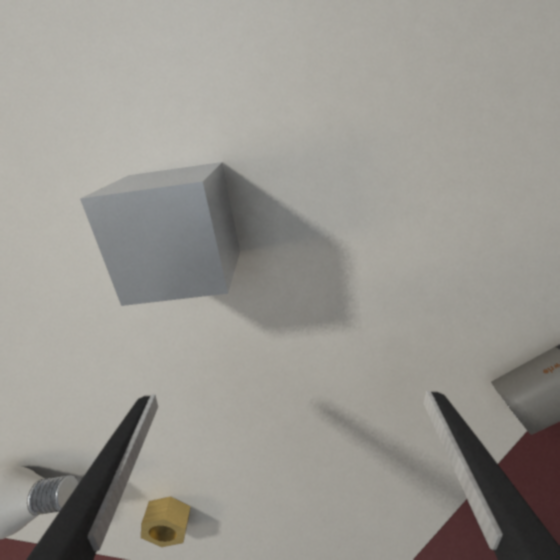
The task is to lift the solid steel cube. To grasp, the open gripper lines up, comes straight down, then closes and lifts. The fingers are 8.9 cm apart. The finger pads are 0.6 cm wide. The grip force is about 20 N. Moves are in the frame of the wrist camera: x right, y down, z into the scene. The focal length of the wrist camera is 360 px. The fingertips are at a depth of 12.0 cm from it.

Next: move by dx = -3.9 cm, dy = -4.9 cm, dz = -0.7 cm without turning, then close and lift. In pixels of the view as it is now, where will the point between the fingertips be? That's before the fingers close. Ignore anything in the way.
[165, 250]

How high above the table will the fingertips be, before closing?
3.2 cm

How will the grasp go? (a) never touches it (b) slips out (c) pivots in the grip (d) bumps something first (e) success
e

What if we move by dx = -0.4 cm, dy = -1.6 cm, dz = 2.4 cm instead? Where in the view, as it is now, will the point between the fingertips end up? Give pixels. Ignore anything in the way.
[277, 338]

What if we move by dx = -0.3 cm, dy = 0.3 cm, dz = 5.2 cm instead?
[280, 369]

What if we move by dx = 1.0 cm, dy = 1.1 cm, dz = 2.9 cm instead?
[312, 402]

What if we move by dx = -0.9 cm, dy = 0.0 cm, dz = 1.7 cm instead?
[265, 383]

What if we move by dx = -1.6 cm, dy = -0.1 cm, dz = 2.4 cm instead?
[246, 377]

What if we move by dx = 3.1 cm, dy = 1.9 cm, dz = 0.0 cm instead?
[383, 454]
